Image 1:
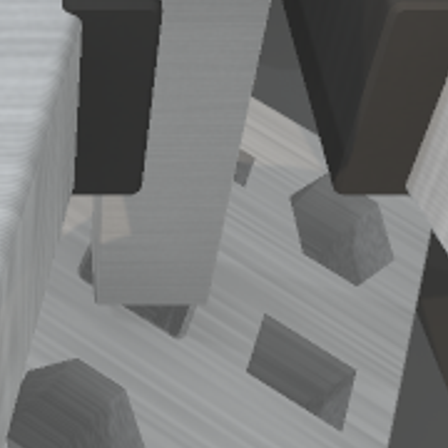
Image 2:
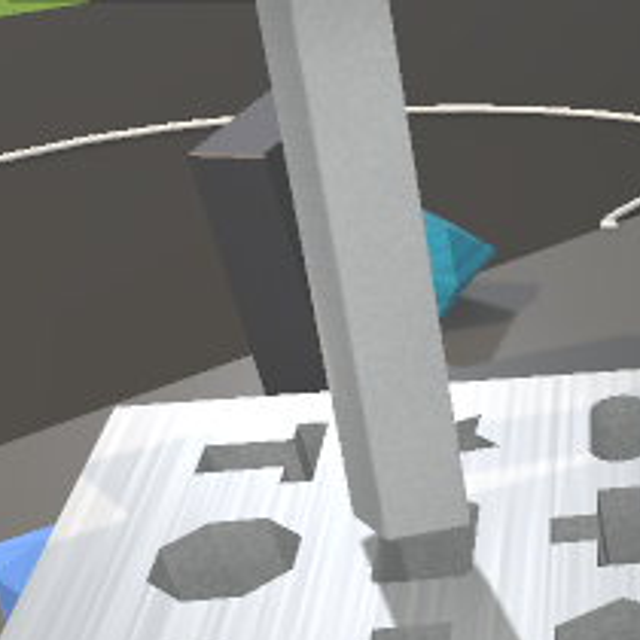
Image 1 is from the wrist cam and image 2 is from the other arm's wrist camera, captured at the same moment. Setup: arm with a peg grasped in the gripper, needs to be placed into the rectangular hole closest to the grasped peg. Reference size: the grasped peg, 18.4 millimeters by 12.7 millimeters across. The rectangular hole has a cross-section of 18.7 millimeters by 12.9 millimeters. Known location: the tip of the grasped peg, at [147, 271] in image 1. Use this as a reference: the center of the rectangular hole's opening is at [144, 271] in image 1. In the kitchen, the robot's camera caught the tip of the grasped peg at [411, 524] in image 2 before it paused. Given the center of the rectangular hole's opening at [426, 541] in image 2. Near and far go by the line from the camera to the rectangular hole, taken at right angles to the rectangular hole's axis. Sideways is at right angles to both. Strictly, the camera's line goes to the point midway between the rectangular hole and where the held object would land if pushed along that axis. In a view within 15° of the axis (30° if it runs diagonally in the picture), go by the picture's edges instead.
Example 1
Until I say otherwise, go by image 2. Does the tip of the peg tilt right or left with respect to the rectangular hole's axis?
left
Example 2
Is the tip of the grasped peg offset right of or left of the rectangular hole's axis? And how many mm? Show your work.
Tip at [411, 524], rectangular hole at [426, 541]
Gap along the axis ≈ 3.2 mm
Pushed straight in, it lands at [416, 541]
Its miss has a component of 9.7 px left
Scale that way ≈ 6.84 px/mm
Offset = 9.7 / 6.84 = 1.4 mm
Final answer: 1.4 mm left
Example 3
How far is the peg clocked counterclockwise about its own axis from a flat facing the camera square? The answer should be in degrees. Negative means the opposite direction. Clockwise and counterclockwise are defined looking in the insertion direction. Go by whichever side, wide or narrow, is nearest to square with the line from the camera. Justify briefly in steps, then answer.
Across its tip, its midline runs from [374, 530] to [448, 517]
Square to the camera, that would run from [373, 528] to [449, 519]
So it's rolled about 15° counterclockwise
Final answer: +15
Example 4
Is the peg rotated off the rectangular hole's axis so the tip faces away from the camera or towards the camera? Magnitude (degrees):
17° towards
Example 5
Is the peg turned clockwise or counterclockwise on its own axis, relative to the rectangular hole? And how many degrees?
26° counterclockwise
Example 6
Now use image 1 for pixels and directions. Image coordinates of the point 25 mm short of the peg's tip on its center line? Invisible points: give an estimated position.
[159, 181]
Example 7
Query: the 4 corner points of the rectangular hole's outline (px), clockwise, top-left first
[110, 211], [204, 269], [179, 336], [81, 273]
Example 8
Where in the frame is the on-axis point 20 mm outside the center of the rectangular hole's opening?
[189, 222]
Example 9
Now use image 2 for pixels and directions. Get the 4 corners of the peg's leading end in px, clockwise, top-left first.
[359, 519], [430, 506], [466, 529], [391, 543]
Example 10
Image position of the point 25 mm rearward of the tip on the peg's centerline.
[382, 356]
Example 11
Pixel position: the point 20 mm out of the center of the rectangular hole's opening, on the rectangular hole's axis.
[396, 425]
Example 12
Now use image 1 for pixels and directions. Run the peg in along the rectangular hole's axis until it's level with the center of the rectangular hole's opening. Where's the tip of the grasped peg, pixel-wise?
[140, 278]
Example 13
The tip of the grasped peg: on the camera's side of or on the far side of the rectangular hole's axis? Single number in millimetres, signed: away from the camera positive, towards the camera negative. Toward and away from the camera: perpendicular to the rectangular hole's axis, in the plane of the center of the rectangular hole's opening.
-1.4
